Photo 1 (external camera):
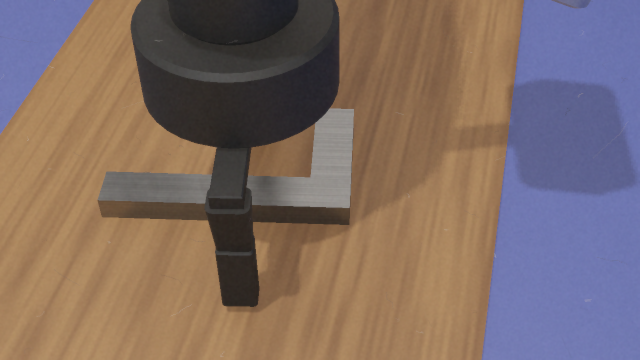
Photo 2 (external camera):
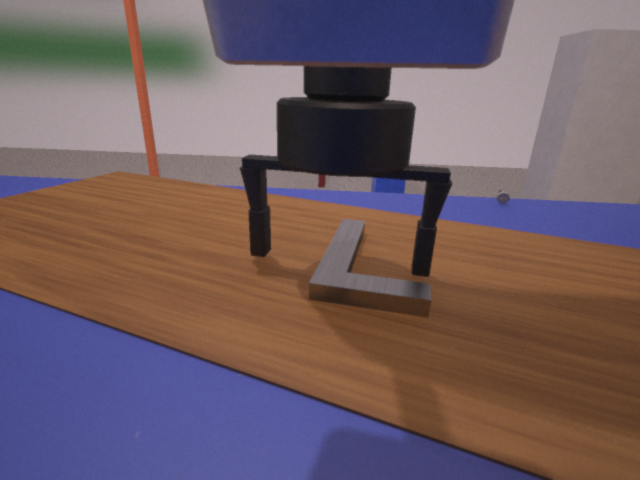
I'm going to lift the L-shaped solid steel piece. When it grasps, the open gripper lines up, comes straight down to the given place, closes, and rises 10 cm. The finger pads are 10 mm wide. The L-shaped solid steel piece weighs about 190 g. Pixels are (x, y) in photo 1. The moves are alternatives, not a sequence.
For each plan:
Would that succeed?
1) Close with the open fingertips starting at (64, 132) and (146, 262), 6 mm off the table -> No.
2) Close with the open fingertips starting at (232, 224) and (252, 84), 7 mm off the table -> Yes.
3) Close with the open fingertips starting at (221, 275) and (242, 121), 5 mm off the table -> Yes.
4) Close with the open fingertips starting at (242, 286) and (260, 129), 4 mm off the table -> Yes.
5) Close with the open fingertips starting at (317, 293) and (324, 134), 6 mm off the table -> No.
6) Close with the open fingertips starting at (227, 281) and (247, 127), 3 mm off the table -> Yes.
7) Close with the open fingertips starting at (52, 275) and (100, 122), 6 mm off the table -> No.
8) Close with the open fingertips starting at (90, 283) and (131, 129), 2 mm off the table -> Yes.
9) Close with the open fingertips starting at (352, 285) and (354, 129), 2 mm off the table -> No.
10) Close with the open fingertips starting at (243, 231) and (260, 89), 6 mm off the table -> Yes.
